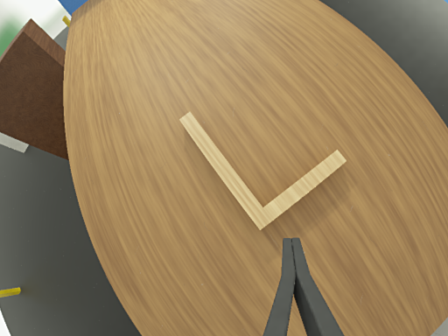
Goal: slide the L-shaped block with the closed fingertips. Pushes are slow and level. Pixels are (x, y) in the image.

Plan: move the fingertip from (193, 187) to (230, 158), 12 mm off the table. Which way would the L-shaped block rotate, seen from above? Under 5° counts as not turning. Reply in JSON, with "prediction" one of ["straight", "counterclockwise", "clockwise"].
{"prediction": "clockwise"}

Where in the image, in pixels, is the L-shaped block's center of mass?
(253, 173)

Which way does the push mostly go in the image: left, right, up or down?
right
